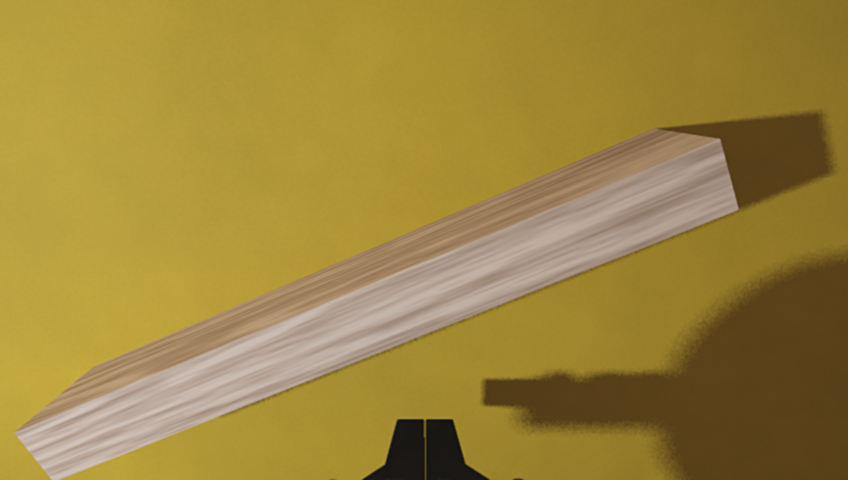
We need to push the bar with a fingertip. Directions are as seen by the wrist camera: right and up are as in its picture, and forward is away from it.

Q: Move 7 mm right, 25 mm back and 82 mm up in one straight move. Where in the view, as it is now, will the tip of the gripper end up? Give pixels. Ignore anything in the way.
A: [455, 103]

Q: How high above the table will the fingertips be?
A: 21 mm

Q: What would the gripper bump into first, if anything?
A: The bar
